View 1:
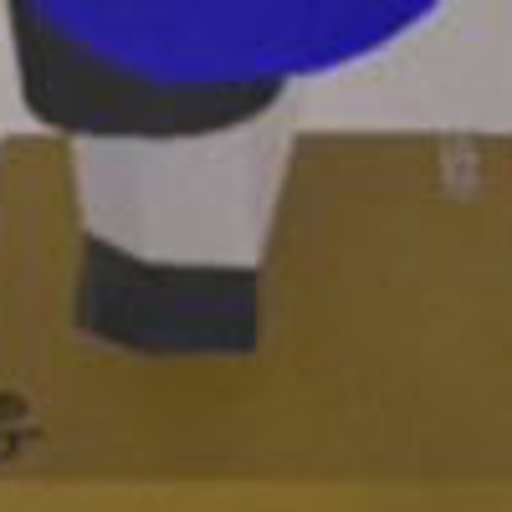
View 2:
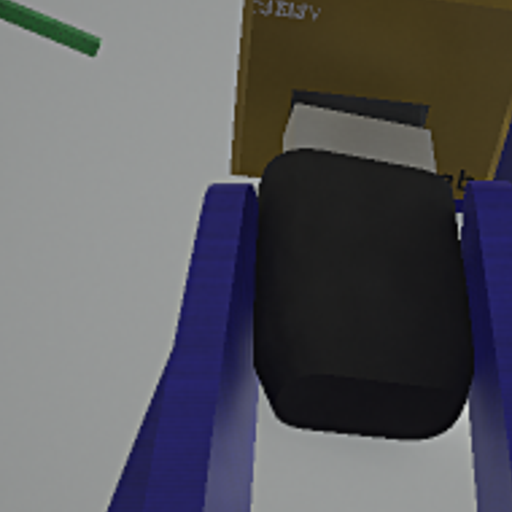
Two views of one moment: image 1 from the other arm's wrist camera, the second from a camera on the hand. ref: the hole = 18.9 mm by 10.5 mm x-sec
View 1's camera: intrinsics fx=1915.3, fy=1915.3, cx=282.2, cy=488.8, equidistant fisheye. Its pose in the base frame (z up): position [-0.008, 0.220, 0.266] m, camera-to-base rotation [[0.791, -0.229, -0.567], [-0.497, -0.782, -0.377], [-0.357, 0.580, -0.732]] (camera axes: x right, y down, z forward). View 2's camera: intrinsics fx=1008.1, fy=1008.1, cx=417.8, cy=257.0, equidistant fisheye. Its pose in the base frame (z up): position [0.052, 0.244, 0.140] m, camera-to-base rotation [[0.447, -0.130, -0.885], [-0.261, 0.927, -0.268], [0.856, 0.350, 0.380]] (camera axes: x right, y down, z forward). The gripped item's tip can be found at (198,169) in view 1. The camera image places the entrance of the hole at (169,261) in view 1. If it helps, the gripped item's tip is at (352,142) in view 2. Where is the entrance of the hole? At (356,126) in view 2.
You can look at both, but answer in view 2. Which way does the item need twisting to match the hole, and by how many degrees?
Counterclockwise, 9.3°
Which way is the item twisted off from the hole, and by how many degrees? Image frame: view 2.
Clockwise, 9.3°
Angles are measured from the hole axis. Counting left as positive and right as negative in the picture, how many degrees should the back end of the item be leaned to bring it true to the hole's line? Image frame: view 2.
3.1°
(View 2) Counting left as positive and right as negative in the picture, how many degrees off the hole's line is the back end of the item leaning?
-3.1°
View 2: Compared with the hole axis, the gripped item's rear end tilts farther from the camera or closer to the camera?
farther
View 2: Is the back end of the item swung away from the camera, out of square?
Yes
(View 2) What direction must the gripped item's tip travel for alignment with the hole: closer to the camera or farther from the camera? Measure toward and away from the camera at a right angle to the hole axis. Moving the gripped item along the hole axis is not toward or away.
farther
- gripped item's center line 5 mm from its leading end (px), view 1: (190,95)
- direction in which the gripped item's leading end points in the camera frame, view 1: [0.06, 0.73, 0.68]
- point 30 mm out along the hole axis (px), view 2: (354,284)
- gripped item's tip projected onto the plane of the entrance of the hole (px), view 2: (352,116)
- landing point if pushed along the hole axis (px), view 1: (200,254)
